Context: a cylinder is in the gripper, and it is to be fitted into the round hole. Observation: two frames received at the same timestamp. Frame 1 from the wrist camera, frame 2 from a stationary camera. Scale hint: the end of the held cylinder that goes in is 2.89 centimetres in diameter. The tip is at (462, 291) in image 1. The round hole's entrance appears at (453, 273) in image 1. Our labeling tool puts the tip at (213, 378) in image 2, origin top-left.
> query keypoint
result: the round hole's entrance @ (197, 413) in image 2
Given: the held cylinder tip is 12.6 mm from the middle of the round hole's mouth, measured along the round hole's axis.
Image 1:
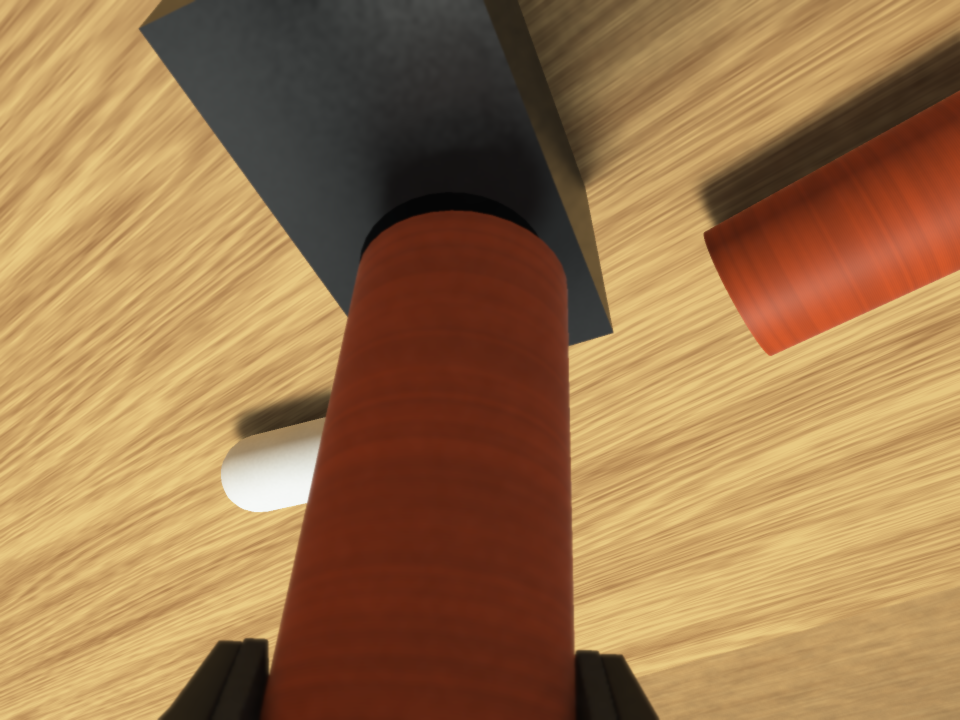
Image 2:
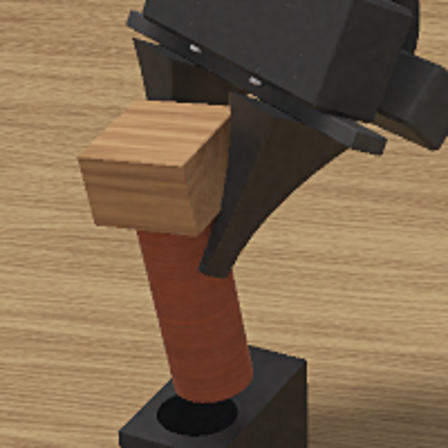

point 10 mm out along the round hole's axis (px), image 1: (452, 315)
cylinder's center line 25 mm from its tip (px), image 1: (446, 447)
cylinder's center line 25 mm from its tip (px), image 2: (200, 320)
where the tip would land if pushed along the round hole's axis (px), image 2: (215, 407)
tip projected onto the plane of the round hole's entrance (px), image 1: (463, 237)
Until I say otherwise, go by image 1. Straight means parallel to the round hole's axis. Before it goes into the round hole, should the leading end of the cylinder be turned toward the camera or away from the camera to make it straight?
away
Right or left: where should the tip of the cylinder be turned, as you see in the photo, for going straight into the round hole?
left
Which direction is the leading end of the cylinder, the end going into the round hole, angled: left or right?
right
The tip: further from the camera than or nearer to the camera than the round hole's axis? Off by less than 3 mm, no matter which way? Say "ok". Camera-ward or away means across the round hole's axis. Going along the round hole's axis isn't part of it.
nearer
